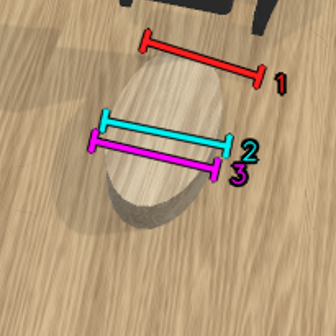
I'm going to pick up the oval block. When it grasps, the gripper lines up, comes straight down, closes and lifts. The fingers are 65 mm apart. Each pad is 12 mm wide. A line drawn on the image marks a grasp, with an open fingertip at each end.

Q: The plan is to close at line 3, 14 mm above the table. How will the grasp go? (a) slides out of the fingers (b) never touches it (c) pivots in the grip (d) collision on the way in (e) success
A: e
